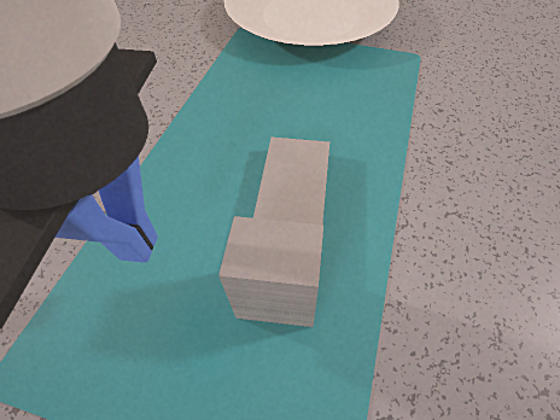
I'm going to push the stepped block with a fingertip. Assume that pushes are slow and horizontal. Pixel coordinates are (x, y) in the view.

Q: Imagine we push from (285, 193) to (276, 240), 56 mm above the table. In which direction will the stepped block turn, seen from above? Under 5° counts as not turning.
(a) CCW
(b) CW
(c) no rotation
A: c
